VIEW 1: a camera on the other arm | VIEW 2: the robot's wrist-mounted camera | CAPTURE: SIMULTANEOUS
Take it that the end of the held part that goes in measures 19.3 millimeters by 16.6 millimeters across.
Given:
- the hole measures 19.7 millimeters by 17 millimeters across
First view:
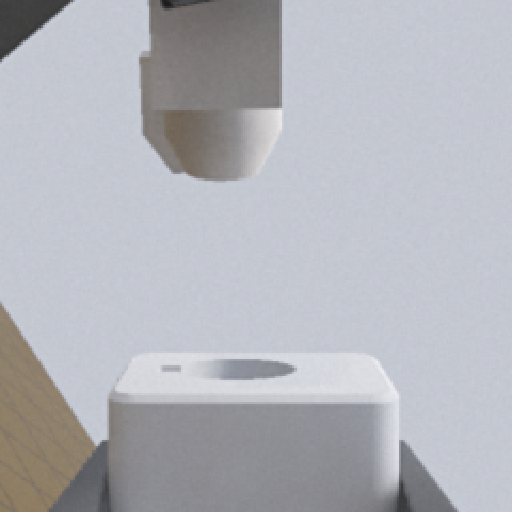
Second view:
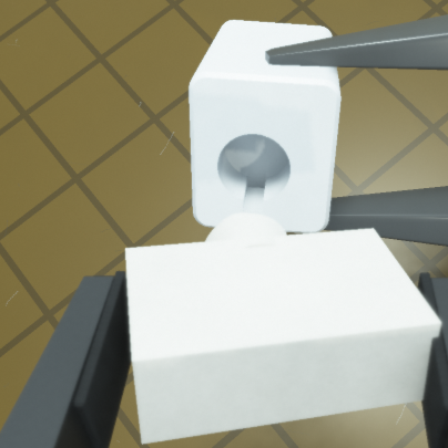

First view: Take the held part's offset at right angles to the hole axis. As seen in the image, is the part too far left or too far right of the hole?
Too far left
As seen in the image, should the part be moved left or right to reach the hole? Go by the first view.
Right
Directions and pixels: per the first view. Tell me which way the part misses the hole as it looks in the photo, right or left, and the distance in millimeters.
Left, 2.1 millimeters
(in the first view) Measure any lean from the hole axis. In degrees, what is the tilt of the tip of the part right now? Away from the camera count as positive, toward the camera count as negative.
+16°
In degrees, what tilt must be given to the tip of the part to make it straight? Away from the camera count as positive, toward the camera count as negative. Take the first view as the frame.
-16°
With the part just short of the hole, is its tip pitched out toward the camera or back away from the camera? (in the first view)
Back away from the camera
